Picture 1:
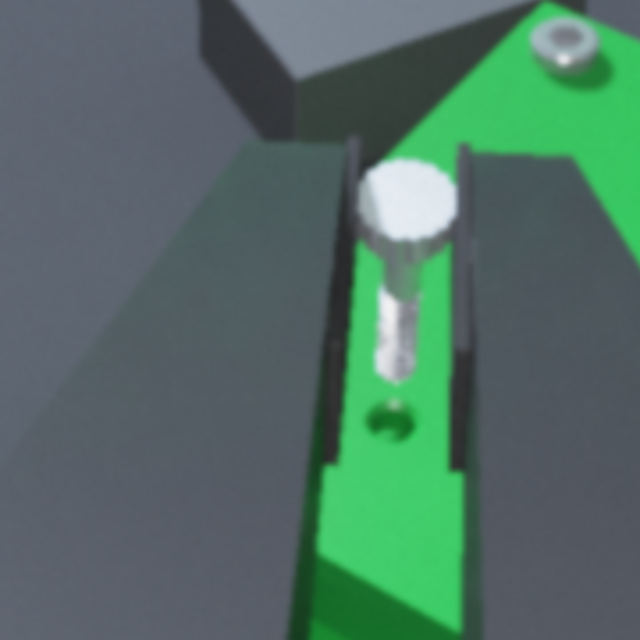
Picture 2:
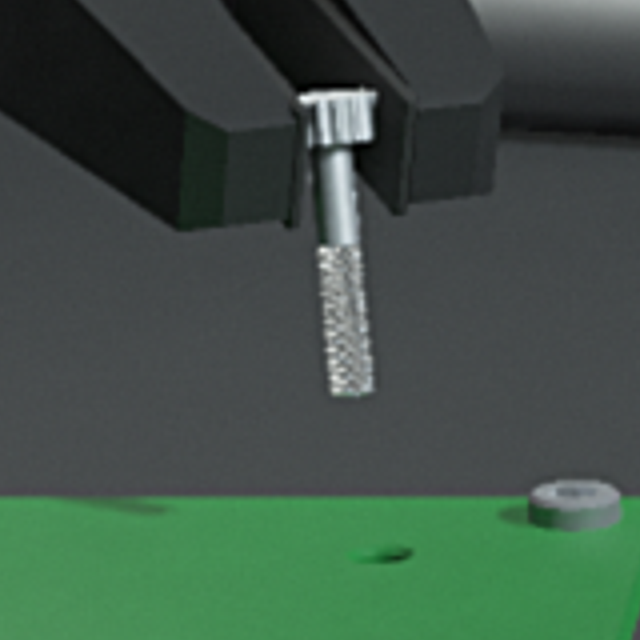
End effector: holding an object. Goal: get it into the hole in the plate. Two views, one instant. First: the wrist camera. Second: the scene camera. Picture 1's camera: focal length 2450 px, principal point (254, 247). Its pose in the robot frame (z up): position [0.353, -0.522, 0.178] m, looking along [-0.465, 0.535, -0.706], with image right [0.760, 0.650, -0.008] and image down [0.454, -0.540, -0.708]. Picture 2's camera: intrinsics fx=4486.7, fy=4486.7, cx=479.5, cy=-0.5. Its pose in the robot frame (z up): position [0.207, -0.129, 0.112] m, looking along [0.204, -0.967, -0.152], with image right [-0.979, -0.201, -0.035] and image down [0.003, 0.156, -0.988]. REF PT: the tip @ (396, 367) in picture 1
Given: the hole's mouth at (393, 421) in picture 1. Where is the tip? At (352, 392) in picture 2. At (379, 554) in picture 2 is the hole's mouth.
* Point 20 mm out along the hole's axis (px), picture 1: (401, 246)
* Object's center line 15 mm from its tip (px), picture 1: (403, 246)
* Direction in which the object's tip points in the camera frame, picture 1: [0.01, 0.62, 0.79]
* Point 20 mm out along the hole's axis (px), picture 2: (368, 266)
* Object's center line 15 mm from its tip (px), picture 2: (331, 174)
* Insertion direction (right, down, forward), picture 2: [0.03, 0.99, 0.15]
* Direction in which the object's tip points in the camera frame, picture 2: [0.09, 0.99, 0.05]
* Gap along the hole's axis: 10.5 mm
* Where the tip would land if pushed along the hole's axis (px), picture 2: (358, 541)
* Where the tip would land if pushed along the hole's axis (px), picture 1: (391, 456)
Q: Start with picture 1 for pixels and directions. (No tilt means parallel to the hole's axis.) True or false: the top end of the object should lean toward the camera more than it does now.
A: False
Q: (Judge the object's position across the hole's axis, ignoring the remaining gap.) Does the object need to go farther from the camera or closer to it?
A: Farther from the camera, by 3.7 mm.
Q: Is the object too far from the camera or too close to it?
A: Too close to the camera, by 3.7 mm.
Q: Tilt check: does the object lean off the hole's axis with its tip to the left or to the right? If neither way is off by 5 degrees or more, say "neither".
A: neither
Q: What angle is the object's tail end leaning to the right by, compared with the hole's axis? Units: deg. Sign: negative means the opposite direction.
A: 0
